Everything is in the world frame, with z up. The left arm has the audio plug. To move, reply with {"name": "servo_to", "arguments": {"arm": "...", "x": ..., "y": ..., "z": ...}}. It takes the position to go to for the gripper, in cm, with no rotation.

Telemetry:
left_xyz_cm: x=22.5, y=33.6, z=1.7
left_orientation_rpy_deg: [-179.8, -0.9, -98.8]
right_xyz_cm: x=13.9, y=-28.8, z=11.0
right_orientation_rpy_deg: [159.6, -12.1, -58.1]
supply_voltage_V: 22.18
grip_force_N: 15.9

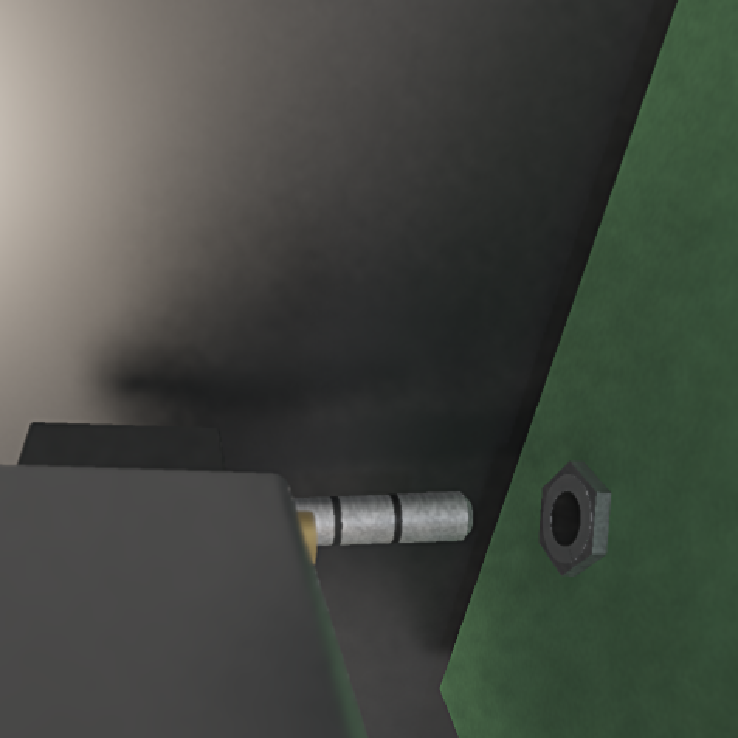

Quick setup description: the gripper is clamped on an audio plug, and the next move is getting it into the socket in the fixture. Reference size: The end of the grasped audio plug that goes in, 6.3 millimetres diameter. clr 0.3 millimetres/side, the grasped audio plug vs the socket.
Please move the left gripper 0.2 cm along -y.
{"name": "servo_to", "arguments": {"arm": "left", "x": 22.5, "y": 33.4, "z": 1.7}}
